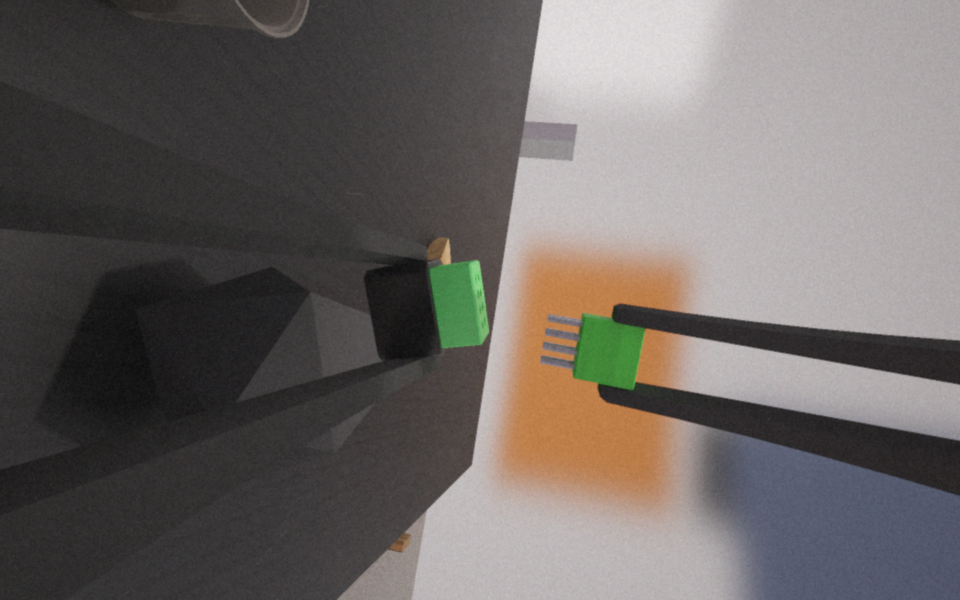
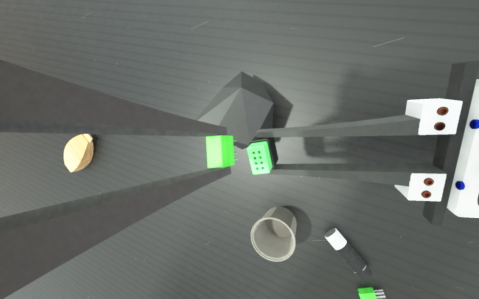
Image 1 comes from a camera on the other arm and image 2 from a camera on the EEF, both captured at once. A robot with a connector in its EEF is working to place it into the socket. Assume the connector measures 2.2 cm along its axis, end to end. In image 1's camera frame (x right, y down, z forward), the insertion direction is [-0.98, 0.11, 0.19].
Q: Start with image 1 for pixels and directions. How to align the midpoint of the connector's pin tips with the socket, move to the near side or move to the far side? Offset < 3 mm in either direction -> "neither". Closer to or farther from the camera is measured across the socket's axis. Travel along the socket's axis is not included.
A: near side
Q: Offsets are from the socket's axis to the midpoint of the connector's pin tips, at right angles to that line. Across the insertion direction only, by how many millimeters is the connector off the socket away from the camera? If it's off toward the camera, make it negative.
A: +11.1 mm
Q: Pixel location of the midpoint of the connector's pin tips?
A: (544, 338)
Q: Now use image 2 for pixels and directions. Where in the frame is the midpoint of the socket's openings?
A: (258, 160)
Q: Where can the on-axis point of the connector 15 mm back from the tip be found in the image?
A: (221, 151)
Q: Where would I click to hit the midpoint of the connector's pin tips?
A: (233, 150)
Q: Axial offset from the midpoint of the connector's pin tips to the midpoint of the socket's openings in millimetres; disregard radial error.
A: 12.7 mm
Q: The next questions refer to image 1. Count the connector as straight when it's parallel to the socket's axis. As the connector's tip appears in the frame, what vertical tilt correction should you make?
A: Tip tilted down
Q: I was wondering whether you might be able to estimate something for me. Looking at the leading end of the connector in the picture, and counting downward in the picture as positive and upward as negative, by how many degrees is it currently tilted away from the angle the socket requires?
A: -16.1°
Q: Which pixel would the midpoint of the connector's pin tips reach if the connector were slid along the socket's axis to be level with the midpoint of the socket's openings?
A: (493, 343)
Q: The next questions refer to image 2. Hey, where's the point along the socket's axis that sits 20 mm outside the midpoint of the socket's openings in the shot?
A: (248, 174)
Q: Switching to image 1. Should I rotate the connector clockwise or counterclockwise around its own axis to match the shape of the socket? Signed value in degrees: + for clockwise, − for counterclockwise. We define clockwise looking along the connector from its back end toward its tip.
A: -5.2
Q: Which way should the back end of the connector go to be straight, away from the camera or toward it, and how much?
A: Toward the camera, 2.8 degrees.
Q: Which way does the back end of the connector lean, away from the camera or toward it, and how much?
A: Away from the camera, 2.8 degrees.
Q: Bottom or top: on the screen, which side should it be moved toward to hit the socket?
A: top
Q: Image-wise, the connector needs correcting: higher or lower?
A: Higher
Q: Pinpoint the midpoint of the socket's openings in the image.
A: (480, 300)
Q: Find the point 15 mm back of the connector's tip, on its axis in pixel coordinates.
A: (606, 349)
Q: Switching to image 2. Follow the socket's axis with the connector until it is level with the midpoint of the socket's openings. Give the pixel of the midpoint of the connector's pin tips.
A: (240, 143)
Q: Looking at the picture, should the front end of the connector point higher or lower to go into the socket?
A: higher
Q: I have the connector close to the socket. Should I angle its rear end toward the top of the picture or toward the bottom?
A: Bottom
